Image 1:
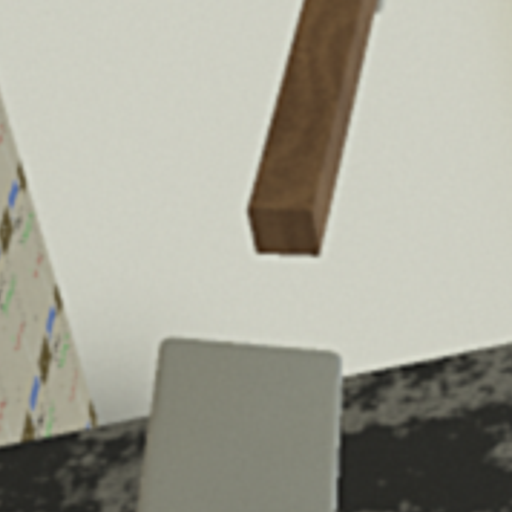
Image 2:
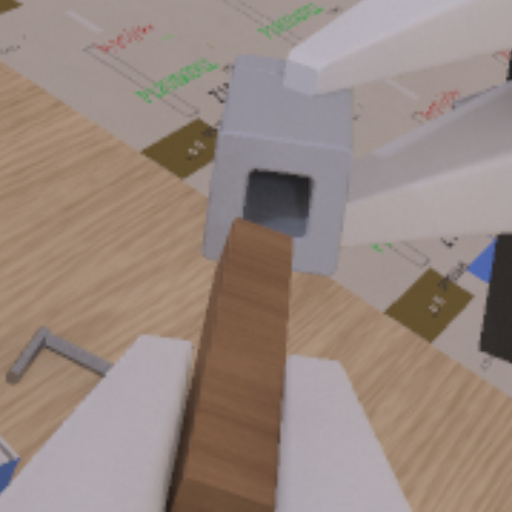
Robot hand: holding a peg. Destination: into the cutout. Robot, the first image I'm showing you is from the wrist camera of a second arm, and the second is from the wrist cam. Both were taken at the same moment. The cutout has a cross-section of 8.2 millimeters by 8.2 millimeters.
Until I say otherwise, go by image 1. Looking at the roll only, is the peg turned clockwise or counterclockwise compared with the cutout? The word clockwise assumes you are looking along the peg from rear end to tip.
Clockwise

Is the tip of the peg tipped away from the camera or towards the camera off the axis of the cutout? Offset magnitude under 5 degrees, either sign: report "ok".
ok

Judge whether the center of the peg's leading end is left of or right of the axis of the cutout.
Right

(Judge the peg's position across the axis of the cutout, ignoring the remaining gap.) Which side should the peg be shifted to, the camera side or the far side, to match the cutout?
The camera side, 2.0 mm.

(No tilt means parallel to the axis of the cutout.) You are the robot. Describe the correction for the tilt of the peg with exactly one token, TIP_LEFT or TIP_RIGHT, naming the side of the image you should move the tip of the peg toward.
TIP_RIGHT

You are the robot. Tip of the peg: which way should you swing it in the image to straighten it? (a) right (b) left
a

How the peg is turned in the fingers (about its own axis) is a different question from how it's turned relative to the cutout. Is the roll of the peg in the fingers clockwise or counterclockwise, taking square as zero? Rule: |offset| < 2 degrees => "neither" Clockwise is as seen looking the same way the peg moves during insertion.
Clockwise
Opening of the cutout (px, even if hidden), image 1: (247, 396)
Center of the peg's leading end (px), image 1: (283, 232)
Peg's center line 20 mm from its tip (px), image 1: (315, 102)
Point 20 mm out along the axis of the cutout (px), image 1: (261, 239)
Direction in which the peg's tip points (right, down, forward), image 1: [-0.17, 0.68, -0.72]
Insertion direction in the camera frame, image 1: [-0.04, 0.70, -0.72]
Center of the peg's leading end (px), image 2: (254, 256)
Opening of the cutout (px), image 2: (277, 204)
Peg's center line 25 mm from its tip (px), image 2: (244, 324)
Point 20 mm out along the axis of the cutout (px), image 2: (269, 268)
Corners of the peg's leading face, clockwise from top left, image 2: (234, 216), (294, 237), (273, 297), (213, 275)
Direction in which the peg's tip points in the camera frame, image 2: [-0.01, -0.04, 1.00]
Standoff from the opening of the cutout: 22.9 mm
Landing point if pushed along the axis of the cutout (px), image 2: (264, 185)
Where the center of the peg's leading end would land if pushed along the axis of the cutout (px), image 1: (269, 410)

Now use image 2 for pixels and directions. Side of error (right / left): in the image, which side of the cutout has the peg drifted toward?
Left

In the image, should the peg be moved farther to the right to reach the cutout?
Yes
